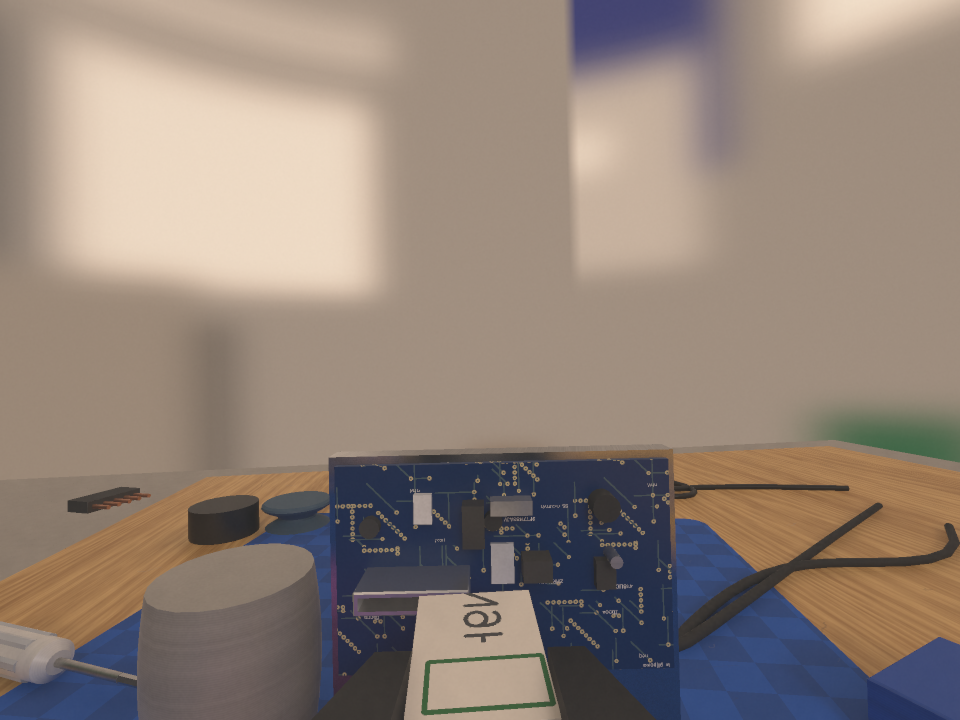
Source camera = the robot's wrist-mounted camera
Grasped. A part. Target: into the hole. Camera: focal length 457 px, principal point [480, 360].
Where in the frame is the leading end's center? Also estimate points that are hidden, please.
[474, 596]
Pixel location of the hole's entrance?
[410, 604]
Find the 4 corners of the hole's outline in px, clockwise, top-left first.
[357, 598], [463, 596], [463, 609], [357, 612]
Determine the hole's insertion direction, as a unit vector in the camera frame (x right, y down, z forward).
[0.00, 0.01, 1.00]
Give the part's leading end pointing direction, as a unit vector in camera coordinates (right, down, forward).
[-0.05, -0.12, 0.99]
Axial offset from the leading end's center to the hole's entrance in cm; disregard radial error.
0.76 cm
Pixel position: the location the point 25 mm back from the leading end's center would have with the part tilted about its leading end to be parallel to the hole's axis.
[472, 673]
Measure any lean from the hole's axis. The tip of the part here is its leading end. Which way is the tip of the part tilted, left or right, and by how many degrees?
Left, 4 degrees
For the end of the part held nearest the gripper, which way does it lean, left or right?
right
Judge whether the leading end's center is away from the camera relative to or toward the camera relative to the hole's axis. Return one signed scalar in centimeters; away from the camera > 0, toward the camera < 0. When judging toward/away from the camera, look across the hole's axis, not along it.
-0.80
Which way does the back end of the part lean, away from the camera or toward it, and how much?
Away from the camera, 7 degrees.
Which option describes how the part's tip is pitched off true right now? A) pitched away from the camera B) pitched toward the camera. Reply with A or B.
B
